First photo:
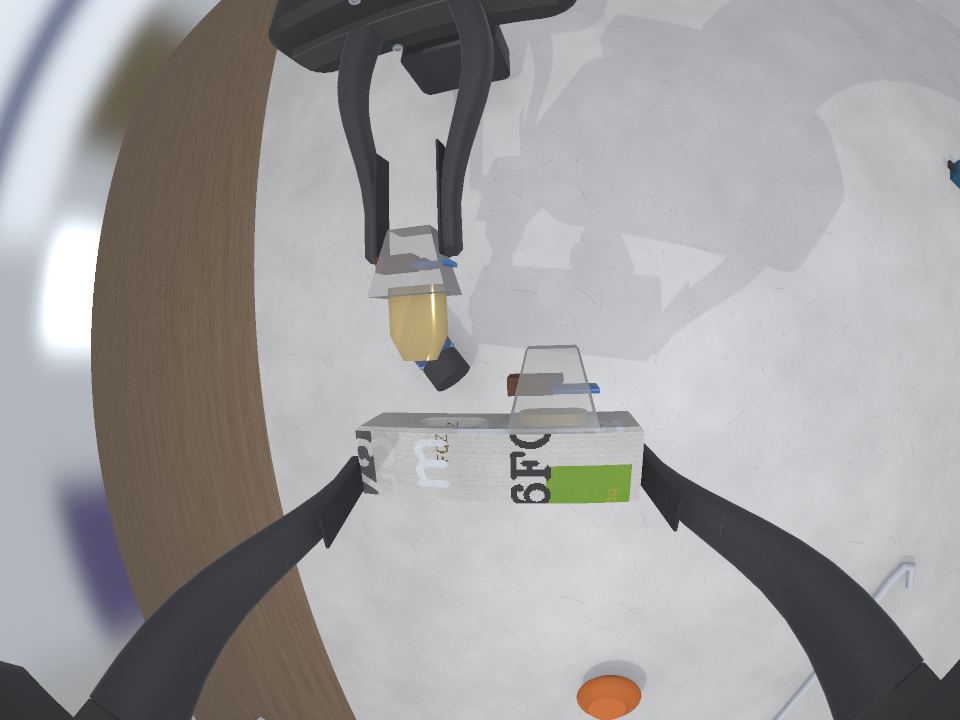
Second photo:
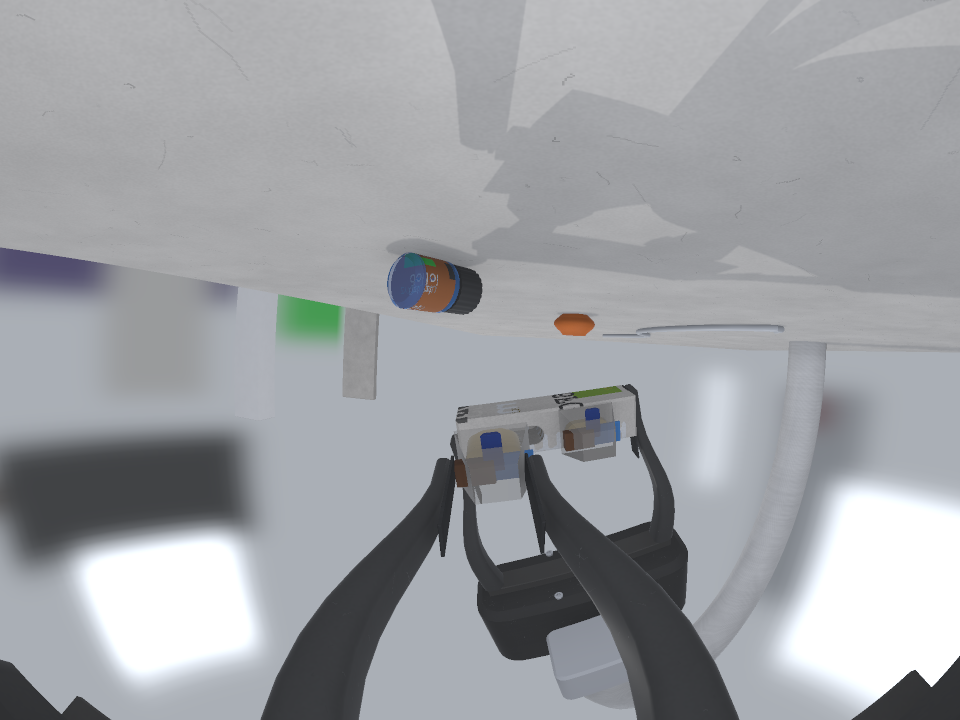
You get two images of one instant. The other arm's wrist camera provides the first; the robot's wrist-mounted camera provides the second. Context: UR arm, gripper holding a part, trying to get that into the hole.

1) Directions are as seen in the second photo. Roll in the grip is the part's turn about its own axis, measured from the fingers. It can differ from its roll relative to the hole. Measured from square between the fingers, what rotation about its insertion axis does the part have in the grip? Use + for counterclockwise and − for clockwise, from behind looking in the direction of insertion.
5.3°
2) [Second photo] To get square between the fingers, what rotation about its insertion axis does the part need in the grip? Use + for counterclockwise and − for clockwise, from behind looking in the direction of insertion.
-5.3°
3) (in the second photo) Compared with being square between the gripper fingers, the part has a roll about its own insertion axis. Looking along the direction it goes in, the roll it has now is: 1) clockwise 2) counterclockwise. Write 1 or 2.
2
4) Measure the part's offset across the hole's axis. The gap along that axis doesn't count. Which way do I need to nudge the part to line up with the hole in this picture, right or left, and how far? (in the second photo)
Right, 12 mm
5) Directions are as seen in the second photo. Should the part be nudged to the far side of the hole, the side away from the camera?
Yes
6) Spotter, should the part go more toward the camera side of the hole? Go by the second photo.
No
